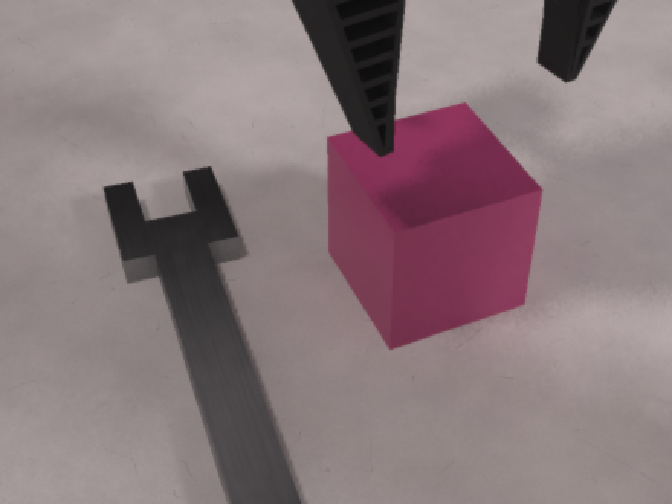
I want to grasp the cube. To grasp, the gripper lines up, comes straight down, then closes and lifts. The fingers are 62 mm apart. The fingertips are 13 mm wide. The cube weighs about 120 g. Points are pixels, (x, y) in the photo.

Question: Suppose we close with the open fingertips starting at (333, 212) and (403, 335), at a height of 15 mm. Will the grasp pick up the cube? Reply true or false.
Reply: true
